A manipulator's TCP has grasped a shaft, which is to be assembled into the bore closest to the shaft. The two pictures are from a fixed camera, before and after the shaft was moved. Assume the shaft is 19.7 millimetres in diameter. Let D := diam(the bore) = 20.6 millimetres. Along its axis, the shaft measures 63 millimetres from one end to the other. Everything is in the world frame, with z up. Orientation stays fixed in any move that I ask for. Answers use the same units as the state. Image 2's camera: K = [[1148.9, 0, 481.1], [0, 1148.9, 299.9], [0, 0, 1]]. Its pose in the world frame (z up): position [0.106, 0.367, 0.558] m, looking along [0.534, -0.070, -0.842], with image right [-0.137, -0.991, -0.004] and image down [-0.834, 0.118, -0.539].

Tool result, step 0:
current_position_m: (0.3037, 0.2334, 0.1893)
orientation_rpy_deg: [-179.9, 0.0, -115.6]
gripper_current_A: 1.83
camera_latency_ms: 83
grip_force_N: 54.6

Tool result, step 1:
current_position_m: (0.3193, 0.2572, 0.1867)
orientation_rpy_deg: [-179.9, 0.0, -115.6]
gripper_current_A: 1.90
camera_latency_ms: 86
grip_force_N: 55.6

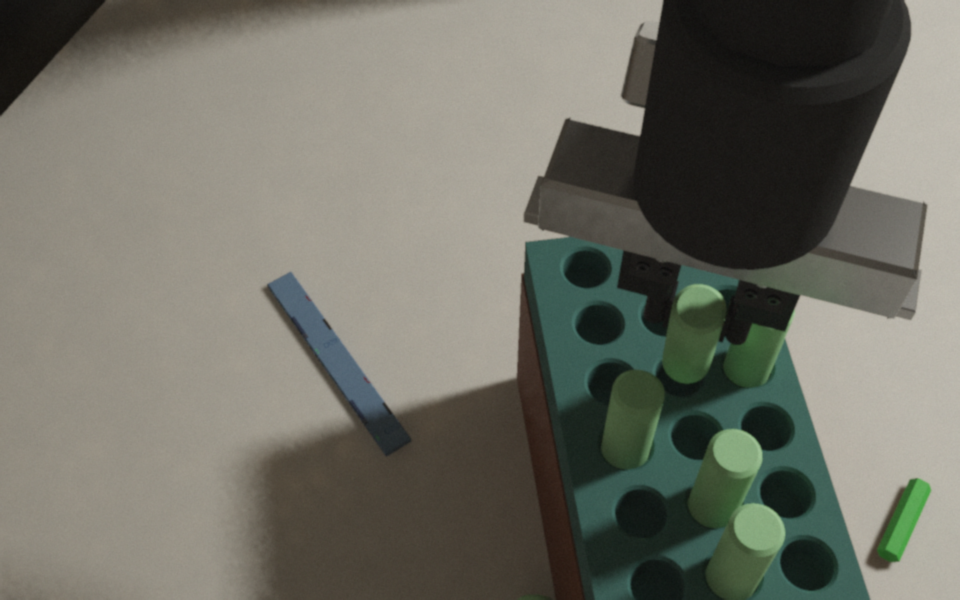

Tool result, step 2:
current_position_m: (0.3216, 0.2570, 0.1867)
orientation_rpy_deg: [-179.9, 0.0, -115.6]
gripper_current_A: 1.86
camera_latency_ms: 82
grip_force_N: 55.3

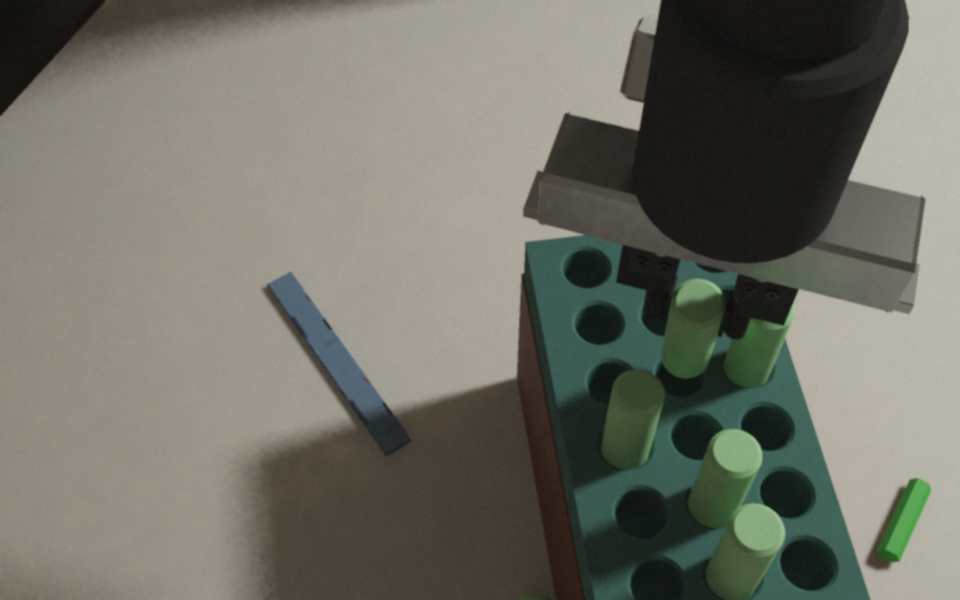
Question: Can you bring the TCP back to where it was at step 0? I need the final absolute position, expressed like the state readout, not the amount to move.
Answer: (0.3037, 0.2334, 0.1893)

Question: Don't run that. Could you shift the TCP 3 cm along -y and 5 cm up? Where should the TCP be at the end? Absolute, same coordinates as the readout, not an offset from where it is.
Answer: (0.3216, 0.2270, 0.2367)

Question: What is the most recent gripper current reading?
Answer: 1.86 A

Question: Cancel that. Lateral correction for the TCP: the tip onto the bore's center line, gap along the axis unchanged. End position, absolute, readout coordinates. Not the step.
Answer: (0.3213, 0.2572, 0.1867)
